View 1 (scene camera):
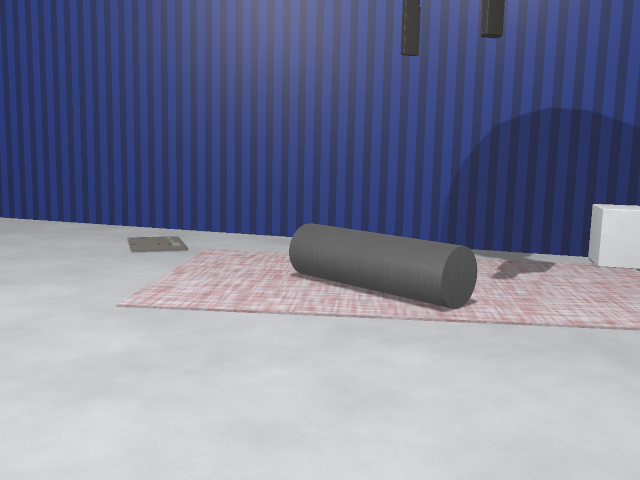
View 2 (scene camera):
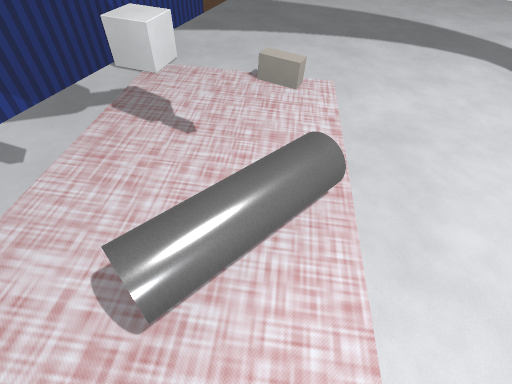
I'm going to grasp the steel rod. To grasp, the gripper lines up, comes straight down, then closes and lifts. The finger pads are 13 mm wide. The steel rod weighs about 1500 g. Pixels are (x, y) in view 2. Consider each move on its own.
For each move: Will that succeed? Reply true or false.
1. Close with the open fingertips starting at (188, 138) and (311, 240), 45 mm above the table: false
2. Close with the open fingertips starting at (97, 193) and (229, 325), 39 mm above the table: false
